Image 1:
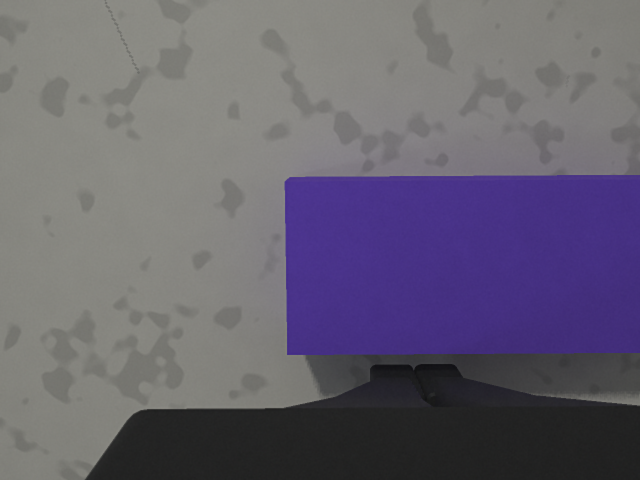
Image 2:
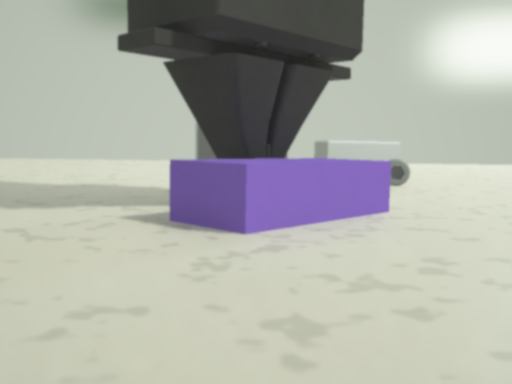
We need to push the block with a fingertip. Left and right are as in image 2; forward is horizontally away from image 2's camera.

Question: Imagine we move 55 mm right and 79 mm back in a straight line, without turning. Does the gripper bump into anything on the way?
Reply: Yes
